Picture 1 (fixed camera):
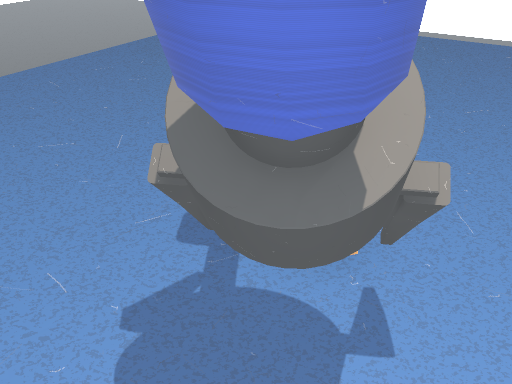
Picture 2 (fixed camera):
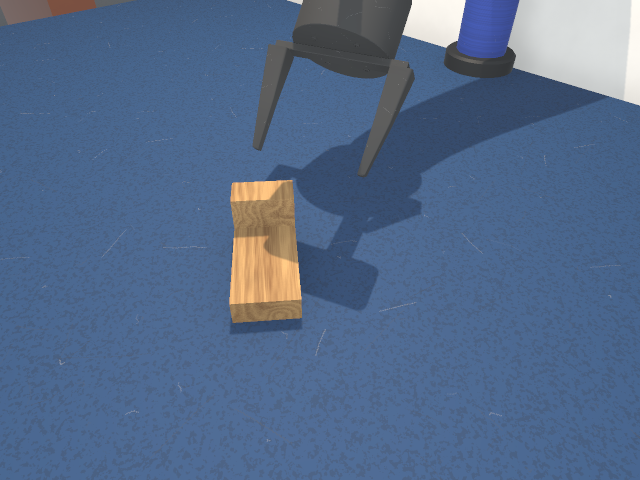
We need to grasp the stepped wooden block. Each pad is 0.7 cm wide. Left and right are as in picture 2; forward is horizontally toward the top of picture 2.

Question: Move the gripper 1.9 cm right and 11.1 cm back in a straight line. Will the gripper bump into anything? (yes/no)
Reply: yes
